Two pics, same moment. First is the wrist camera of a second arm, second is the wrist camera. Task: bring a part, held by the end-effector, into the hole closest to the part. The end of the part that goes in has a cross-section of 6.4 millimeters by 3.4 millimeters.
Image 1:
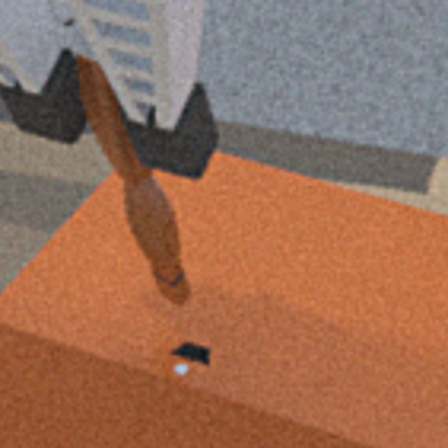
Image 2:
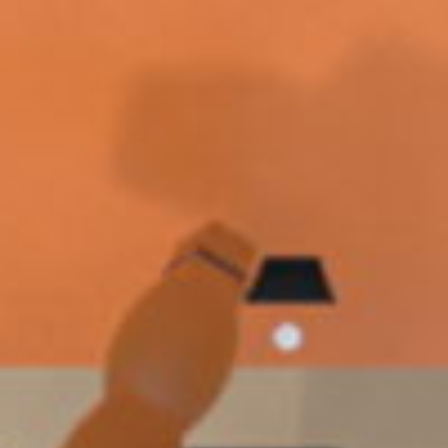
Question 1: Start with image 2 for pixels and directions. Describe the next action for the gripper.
Swing the part's back end 17 degrees right, pivoting on its leading end. Turn it 29 degrees counterclockwise, as seen from its back end. Shift the part 5 mm right and 7 mm away from the camera. Then slide it straight in.
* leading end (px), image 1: (178, 296)
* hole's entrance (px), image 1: (193, 352)
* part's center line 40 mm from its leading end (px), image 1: (108, 94)
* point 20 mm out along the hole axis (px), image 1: (197, 257)
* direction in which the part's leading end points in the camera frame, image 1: [0.24, 0.81, 0.54]
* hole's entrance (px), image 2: (290, 280)
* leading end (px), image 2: (225, 247)
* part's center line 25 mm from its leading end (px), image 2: (138, 425)
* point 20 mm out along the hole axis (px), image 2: (313, 401)
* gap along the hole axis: 6 mm
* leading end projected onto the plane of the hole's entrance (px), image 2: (221, 215)
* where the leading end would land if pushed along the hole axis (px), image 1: (177, 322)
